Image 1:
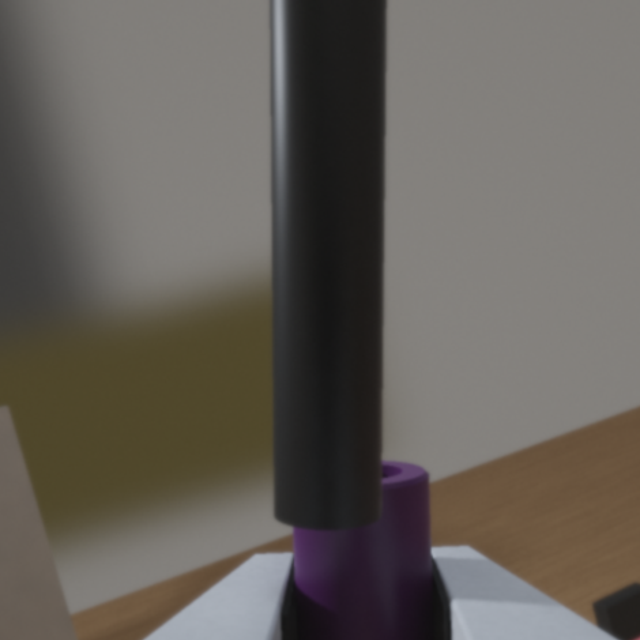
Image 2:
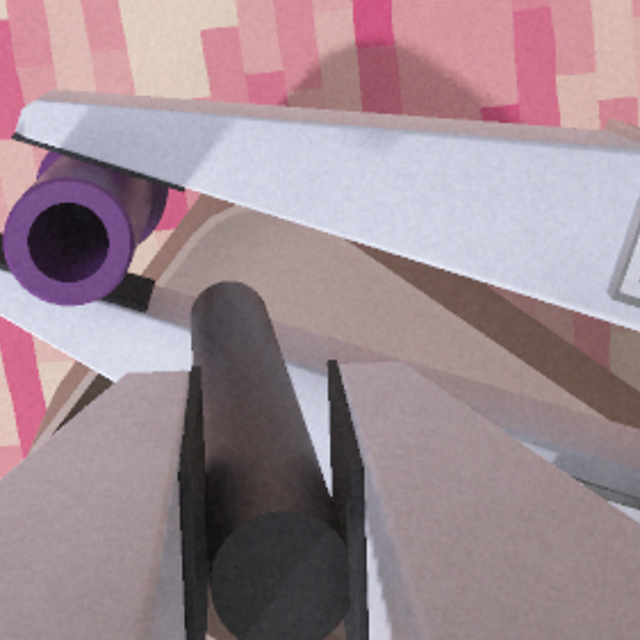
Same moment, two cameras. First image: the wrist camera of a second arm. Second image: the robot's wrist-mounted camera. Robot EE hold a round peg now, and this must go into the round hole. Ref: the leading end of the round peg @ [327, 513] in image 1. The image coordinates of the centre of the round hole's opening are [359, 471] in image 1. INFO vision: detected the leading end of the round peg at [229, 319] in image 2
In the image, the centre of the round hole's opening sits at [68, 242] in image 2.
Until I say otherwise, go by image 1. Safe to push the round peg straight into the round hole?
No. Tilt the round peg's tail end 2° left and 2° to the far side, pivoting on its tip. Move the round peg 3 mm right and 17 mm to the far side. Then slide it straight in.
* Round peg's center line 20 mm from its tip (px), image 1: [328, 223]
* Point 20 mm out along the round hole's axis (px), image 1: [351, 249]
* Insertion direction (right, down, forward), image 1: [0.04, 0.99, 0.09]
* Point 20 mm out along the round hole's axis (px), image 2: [37, 290]
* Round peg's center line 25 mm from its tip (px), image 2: [243, 391]
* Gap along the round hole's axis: 0 mm
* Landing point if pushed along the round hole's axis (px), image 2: [229, 318]
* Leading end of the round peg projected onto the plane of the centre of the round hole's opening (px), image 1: [327, 519]
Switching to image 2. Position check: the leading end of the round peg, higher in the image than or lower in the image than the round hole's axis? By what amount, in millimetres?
Lower, 7 mm
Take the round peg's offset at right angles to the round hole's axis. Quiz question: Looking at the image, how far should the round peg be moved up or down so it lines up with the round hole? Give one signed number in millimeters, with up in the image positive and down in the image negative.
+7 mm
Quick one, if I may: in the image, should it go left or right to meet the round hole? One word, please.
left
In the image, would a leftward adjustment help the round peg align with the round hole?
Yes
